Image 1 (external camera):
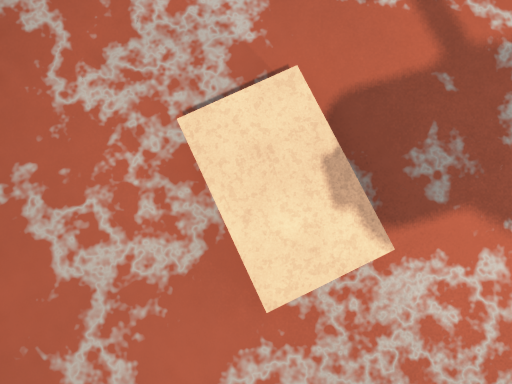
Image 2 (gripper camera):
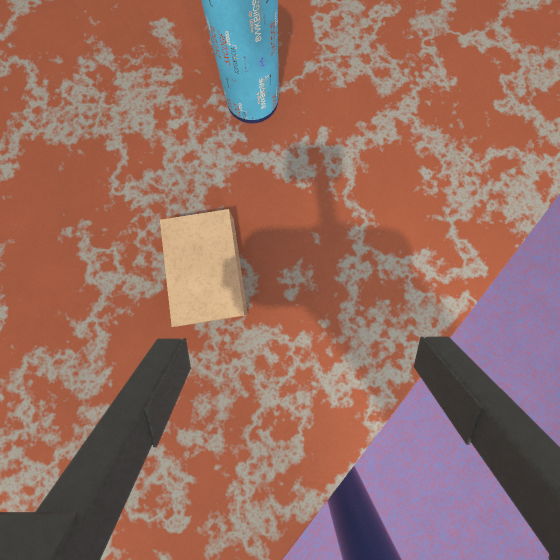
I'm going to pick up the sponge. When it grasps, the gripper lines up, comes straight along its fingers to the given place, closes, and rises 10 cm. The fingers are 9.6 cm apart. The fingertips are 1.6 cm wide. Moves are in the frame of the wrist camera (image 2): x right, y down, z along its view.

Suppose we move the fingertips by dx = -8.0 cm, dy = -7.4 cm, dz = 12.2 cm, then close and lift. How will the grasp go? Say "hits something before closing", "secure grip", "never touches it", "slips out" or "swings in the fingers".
secure grip

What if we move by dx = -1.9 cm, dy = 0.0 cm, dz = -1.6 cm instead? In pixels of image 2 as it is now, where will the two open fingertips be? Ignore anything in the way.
(120, 365) and (386, 363)

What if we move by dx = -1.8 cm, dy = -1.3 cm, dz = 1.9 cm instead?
(164, 317) and (360, 316)

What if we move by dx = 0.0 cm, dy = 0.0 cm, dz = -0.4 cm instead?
(185, 355) and (421, 354)

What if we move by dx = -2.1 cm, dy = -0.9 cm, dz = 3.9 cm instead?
(175, 318) and (344, 317)

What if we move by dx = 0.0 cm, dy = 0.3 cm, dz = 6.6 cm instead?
(222, 331) and (366, 330)
